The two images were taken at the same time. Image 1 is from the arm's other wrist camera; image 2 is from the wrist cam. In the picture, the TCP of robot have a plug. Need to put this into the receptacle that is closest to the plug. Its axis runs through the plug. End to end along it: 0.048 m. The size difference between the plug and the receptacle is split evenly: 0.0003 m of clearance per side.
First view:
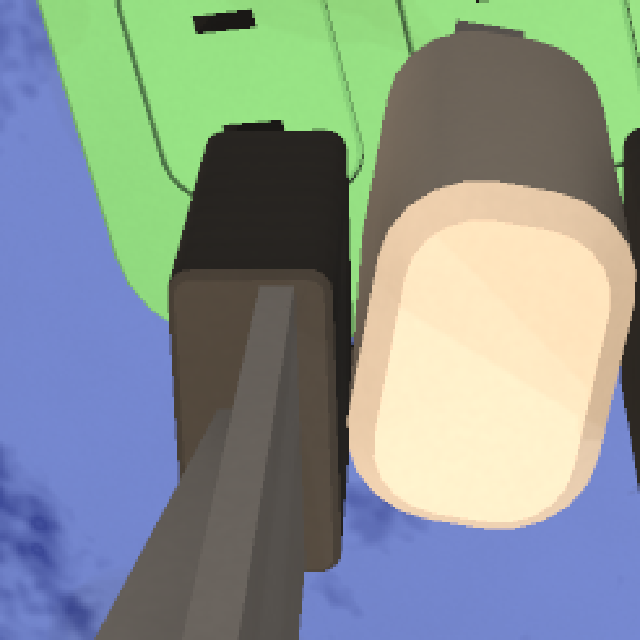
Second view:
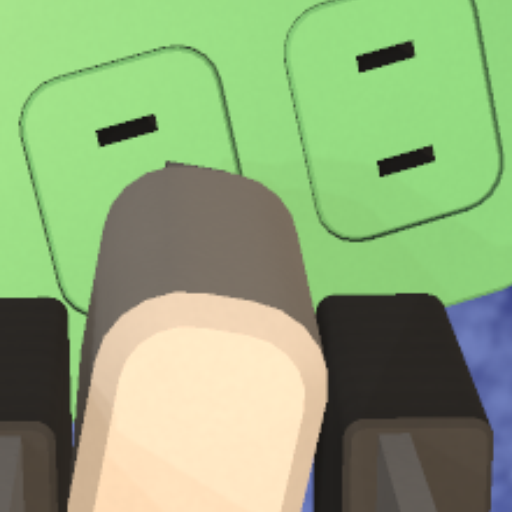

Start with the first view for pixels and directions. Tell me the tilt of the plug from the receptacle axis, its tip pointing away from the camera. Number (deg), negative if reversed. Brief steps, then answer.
Tip at (476, 93)
30 mm back along its center line: (484, 248)
If it were straight, that would be at (399, 266)
The difference has a component of 45.7 px toward the camera
At about 10.61 px/mm, that's 45.7 / 10.61 = 4.3 mm
Its rear end leans asin(4.3 / 30) = 8° that way, so its tip points away from the camera
Answer: 8
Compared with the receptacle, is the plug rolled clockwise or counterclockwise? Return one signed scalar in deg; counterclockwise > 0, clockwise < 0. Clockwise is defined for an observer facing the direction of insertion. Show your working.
Across its tip, its midline runs from (443, 88) to (509, 99)
Matched to the receptacle, that would run from (443, 100) to (509, 87)
So it's rolled about 23° clockwise
Answer: -23
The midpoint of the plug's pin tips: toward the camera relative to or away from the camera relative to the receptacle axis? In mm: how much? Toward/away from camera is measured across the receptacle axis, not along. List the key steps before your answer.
The first view: tip at (476, 93), receptacle at (520, 47)
The second view: tip at (183, 227), receptacle at (139, 183)
Let g be the gap along the axis, d the offset away from the first view's camera, and s the offset to the right in the first view
s ≈ -2.1 mm
In the first view it looks 5.6 mm out along the axis: 0.47 g + 0.88 d + 0.01 s = 5.6
In the second view it looks 6.4 mm out along the axis: 0.36 g - 0.52 d - 0.78 s = 6.4
Solving: g = 12.7 mm, d = -0.4 mm
Answer: 0.4 mm toward
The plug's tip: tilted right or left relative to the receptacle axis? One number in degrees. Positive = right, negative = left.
-11
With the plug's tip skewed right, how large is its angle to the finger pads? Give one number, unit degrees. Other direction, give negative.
0
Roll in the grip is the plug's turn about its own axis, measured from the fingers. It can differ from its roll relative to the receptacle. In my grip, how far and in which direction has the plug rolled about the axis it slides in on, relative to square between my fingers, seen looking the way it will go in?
11° clockwise
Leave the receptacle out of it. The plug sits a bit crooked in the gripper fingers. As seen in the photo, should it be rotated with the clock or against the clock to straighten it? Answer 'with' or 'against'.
against
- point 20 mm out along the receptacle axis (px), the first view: (479, 143)
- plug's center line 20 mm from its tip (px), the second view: (188, 309)
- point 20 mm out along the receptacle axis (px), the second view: (183, 240)
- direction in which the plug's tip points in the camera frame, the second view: [0.03, -0.28, 0.96]
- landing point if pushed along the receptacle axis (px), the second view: (155, 192)
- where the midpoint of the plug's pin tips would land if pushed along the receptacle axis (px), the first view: (502, 35)
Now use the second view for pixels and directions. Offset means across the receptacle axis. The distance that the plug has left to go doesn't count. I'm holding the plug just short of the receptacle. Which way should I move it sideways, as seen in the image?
Left.
